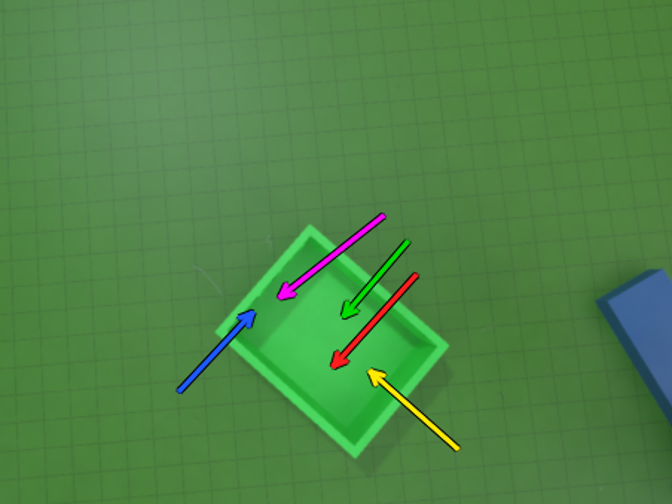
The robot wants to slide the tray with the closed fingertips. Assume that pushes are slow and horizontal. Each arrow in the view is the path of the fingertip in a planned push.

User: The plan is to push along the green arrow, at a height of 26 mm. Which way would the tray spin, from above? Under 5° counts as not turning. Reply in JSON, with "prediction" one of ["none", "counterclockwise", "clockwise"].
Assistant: {"prediction": "none"}
